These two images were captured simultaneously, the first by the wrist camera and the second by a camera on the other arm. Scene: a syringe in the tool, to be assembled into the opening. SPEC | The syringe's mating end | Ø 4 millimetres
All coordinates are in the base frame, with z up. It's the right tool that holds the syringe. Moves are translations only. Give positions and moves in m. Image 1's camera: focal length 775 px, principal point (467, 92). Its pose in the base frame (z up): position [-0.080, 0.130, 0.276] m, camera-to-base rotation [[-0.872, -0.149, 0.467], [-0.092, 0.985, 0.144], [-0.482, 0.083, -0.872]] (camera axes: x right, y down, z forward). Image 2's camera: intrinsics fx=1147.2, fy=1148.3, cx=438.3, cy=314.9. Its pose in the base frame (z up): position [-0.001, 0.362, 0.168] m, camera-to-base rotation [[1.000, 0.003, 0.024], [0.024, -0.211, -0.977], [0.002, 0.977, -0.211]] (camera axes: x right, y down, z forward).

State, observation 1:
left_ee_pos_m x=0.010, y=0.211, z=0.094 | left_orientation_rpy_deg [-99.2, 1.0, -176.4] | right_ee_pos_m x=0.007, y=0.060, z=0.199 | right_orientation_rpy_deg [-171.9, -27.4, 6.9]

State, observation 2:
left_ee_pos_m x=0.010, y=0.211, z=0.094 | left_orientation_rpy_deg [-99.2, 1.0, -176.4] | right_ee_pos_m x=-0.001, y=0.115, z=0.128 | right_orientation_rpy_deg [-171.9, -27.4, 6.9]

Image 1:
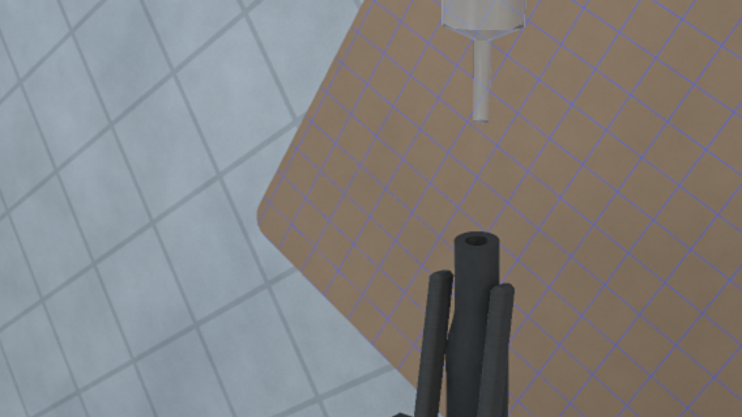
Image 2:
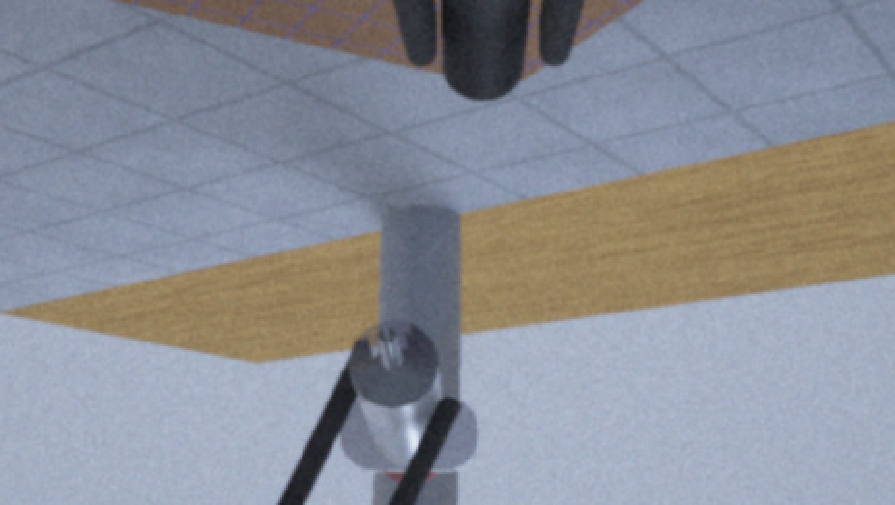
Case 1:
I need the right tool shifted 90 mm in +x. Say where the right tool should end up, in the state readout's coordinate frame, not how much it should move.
x=0.089, y=0.115, z=0.128
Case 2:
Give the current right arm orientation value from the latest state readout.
[-171.9, -27.4, 6.9]
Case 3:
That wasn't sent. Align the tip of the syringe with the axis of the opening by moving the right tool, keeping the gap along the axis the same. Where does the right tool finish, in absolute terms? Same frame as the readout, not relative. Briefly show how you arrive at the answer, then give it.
Now at x=-0.001, y=0.115, z=0.128
Move by x=0.017, y=-0.003, z=-0.028
x: -0.001 + 0.017 = 0.016
y: 0.115 - 0.003 = 0.112
z: 0.128 - 0.028 = 0.100
Answer: x=0.016, y=0.112, z=0.100
